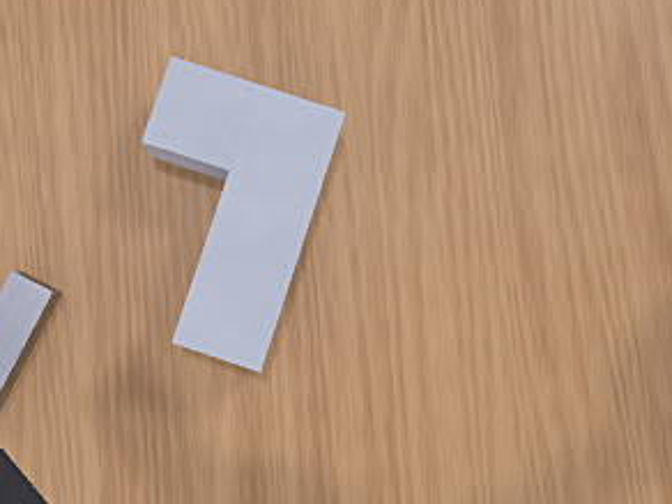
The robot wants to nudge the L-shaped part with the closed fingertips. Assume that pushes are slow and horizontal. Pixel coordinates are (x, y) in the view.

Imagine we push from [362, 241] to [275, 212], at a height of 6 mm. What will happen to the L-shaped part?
It slides along with almost no turn.
